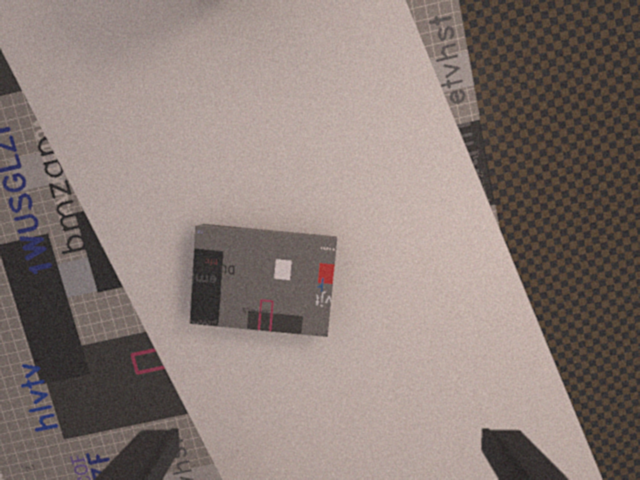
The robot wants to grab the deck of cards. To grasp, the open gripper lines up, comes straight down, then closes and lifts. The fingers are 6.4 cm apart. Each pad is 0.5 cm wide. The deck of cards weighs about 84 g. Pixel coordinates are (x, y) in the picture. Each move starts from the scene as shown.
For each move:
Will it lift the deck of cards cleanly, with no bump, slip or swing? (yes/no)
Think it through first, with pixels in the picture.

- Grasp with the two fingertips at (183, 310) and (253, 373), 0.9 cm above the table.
Way in: clear.
The fingers overlap it by 0.9 cm from their tips.
They only catch its edge, so the first finger pushes it aside.
Answer: no

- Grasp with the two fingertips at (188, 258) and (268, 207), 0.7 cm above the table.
Way in: clear.
The fingers overlap it by 1.2 cm from their tips.
They meet a corner or a slope.
That's too steep for friction to hold.
Answer: no
